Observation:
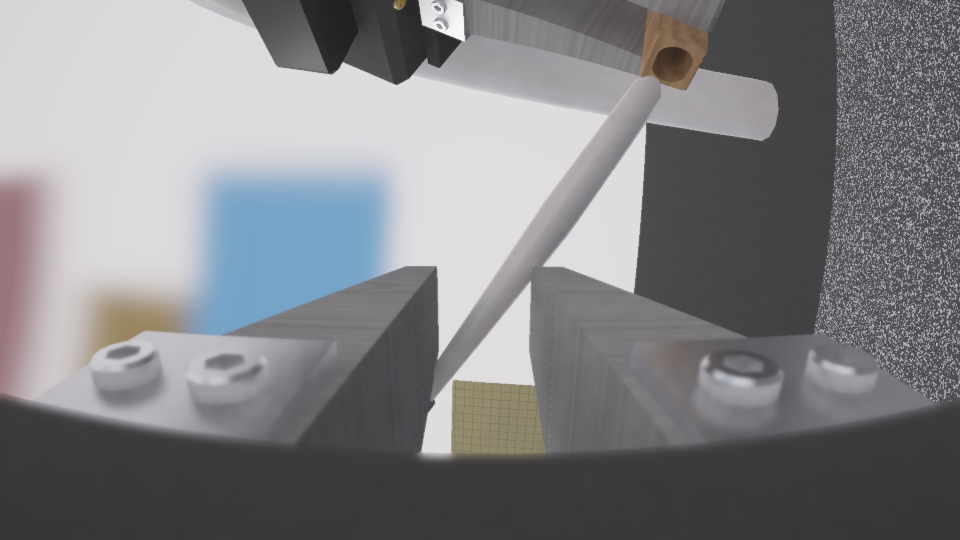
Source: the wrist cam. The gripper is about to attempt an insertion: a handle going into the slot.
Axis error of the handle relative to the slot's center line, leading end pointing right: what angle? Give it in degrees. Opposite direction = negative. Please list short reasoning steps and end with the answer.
Leading end at [651, 86]
50 mm back along its center line: [541, 238]
If it were straight, that would be at [621, 275]
The difference has a component of 84.2 px left
At about 4.83 px/mm, that's 84.2 / 4.83 = 17.4 mm
Its rear end leans asin(17.4 / 50) = 20° that way, so its leading end points right
Answer: +20
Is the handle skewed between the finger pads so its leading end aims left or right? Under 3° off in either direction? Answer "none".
Right
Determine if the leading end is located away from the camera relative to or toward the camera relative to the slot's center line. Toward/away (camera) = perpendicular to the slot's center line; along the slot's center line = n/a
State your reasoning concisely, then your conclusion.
Leading end at [651, 86], slot at [672, 65]
Gap along the axis ≈ 6.7 mm
Pushed straight in, it lands at [653, 67]
Its miss has a component of 4.7 px away from the camera
Scale that way ≈ 2.61 px/mm
Offset = 4.7 / 2.61 = 1.8 mm
Answer: Away
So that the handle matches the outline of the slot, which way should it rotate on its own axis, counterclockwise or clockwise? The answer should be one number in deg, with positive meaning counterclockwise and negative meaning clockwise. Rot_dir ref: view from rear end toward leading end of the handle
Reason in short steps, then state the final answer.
Across its leading end, its midline runs from [643, 81] to [659, 91]
Matched to the slot, that would run from [643, 81] to [659, 91]
So it's rolled about 0°
Answer: 0
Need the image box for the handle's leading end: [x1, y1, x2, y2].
[641, 75, 661, 96]
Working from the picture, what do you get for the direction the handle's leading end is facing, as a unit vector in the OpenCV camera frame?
[0.59, -0.78, 0.22]
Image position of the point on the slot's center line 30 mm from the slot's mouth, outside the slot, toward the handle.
[661, 163]
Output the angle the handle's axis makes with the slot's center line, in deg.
21°
